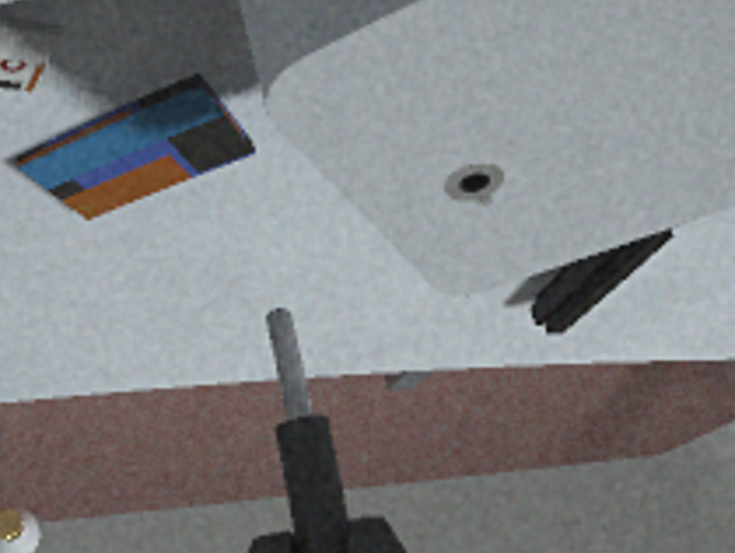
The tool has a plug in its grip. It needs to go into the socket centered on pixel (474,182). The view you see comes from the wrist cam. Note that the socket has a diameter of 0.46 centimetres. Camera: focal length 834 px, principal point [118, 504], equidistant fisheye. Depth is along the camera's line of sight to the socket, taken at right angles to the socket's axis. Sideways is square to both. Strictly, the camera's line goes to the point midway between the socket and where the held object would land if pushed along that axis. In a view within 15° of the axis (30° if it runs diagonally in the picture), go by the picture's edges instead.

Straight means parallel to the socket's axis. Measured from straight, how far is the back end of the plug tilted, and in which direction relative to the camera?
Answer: 5°, away from the camera
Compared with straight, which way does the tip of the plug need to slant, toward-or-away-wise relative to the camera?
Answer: Away from the camera
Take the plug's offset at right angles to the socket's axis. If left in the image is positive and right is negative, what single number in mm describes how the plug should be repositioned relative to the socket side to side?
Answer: -33 mm
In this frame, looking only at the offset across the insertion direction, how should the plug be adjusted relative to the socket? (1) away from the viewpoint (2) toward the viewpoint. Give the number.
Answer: 2
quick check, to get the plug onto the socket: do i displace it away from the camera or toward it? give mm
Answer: toward the camera, 12 mm
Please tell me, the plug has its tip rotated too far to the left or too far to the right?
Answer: Too far to the left.
